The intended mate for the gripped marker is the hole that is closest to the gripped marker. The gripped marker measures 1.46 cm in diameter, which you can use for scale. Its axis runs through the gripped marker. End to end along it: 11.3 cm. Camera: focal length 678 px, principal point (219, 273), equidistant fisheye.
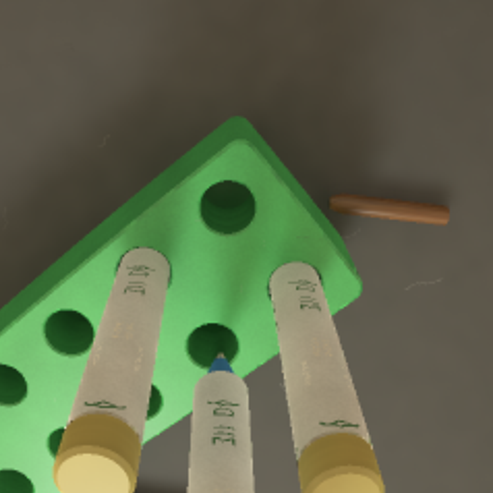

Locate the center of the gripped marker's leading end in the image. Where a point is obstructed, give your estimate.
(220, 355)
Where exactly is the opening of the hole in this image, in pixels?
(212, 346)
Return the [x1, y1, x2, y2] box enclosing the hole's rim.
[187, 324, 238, 368]
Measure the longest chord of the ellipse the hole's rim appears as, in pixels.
51 px
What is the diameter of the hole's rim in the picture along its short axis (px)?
44 px
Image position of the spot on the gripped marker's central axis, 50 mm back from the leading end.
(220, 463)
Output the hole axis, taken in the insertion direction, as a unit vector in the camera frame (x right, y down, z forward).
[0.00, -0.40, 0.92]
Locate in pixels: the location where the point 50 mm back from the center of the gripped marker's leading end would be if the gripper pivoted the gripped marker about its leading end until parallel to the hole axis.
(220, 463)
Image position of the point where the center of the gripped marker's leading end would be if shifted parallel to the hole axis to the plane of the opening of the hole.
(220, 348)
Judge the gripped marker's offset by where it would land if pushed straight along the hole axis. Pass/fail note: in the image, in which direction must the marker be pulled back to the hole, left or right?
Left
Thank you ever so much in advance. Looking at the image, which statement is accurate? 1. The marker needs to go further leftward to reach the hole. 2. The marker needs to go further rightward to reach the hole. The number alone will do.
1
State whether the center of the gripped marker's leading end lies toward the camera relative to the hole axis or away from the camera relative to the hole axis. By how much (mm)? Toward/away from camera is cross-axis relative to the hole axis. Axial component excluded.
away, 0.4 mm
